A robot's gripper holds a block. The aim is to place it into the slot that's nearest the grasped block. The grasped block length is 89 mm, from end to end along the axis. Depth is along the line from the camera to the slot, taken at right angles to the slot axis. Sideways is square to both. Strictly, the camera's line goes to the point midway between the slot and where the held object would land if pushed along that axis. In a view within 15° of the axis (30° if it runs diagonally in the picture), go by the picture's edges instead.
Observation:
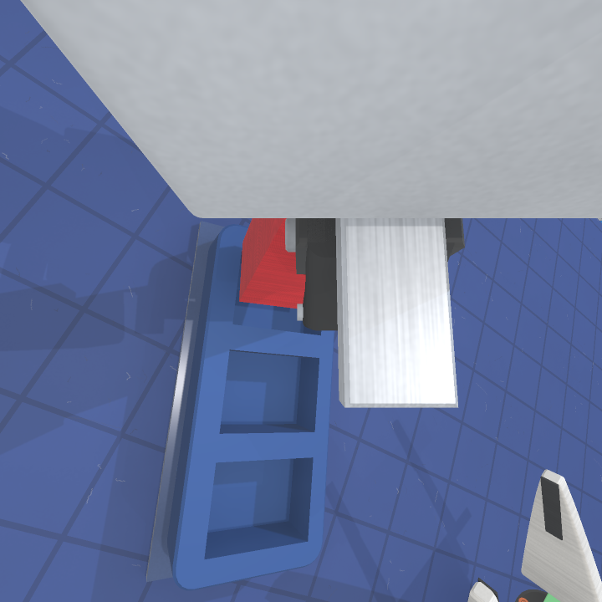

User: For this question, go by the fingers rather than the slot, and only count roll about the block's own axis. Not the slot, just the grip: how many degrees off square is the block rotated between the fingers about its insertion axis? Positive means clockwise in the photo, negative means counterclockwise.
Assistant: 5°

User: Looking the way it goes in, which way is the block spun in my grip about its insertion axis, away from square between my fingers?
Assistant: Clockwise

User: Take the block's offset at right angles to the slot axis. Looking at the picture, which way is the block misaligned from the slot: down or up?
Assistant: Up

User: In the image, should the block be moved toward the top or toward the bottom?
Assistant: Bottom

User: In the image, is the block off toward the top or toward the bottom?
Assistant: Top

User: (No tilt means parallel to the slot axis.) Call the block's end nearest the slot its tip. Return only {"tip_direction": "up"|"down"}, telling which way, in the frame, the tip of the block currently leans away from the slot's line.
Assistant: {"tip_direction": "down"}

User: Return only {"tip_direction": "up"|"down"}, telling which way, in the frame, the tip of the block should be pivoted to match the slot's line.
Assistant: {"tip_direction": "up"}
